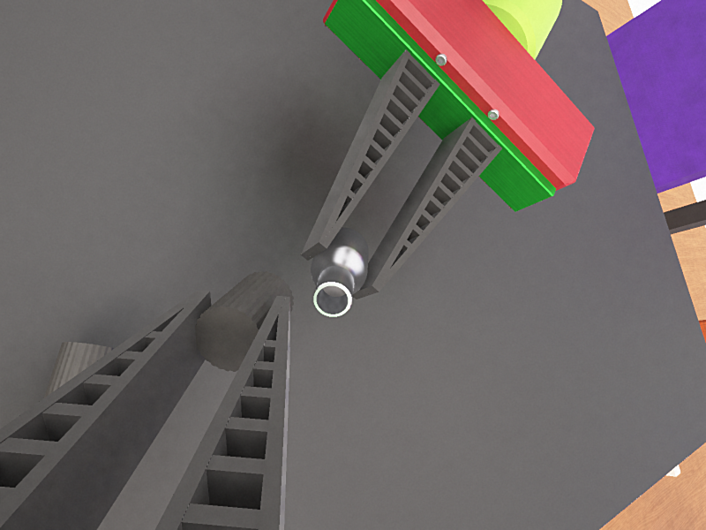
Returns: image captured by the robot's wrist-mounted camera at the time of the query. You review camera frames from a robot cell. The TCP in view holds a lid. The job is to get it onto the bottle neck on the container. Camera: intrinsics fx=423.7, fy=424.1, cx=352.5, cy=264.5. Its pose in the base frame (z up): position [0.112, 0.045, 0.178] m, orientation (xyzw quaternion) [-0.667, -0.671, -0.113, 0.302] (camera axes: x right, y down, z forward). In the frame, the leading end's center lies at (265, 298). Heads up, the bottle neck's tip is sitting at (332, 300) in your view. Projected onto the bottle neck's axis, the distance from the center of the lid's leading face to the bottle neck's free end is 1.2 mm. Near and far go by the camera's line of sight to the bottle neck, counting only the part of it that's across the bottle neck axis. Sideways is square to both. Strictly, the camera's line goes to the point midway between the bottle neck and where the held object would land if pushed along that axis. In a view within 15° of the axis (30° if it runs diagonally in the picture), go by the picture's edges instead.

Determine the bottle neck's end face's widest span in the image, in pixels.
39 px
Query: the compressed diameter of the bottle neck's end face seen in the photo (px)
35 px
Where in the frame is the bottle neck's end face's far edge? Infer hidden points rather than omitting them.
(325, 316)
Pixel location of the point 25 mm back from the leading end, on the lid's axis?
(232, 334)
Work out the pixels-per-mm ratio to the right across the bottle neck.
3.2
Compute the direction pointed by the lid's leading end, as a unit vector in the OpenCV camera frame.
[0.15, -0.29, 0.94]
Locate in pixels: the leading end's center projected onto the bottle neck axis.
(331, 302)
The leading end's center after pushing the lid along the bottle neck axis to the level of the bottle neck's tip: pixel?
(266, 297)
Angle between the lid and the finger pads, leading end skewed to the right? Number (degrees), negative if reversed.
+5
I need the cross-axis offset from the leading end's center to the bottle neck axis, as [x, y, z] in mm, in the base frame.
[2.6, 16.8, 12.1]
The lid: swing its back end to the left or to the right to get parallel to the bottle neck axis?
Right
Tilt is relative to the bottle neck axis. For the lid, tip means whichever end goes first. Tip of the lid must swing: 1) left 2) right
1
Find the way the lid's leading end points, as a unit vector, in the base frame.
[-0.51, 0.62, -0.59]
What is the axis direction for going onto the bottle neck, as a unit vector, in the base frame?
[-0.59, 0.53, -0.61]
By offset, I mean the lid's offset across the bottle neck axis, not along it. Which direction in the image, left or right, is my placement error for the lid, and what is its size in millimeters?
Left, 20 mm
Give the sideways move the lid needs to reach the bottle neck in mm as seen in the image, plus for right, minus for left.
+20 mm
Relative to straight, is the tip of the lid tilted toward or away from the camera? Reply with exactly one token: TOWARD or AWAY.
AWAY
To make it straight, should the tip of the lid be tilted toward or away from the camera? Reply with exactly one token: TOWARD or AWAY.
TOWARD
